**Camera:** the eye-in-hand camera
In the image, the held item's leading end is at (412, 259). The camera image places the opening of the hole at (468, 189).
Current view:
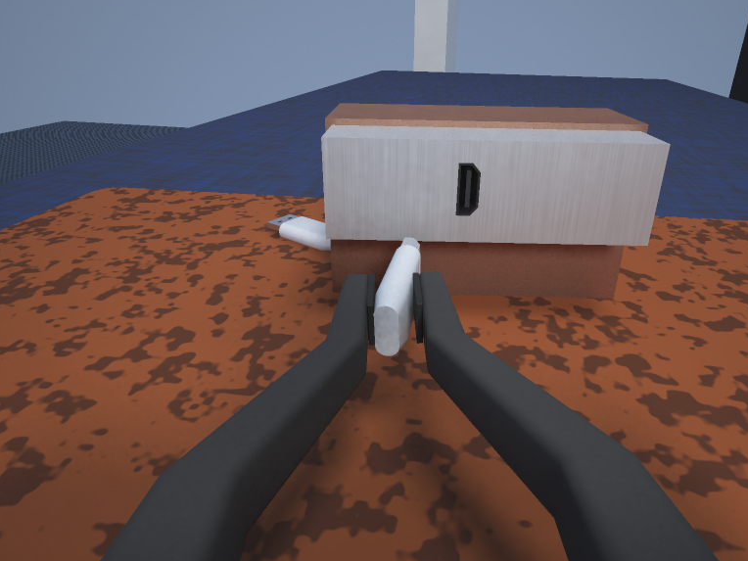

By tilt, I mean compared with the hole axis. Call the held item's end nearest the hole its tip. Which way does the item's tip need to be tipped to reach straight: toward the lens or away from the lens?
Toward the lens, by 2.3°.
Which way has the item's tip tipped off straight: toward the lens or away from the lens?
Away from the lens, by 2.3°.
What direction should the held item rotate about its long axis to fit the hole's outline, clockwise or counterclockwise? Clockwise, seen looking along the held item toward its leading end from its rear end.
clockwise
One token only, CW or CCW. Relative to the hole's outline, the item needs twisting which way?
CW
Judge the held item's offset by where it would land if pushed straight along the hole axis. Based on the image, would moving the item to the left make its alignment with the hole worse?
Yes
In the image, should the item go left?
No
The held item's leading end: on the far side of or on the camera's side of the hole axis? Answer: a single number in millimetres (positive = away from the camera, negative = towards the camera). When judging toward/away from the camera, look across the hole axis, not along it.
16.6
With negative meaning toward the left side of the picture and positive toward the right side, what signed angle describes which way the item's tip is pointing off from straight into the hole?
+8.0°
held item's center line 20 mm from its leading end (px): (401, 289)
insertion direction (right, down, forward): [0.01, -0.39, 0.92]
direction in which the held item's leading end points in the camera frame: [0.16, -0.37, 0.92]
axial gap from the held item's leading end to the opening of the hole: 6.8 mm
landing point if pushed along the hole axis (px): (412, 250)
